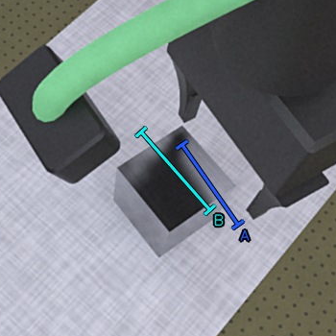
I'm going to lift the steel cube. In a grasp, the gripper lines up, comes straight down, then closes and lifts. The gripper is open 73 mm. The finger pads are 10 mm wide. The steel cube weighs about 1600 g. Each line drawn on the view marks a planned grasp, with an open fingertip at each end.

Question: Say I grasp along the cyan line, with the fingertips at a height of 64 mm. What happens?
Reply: The fingers miss it, and close on air.
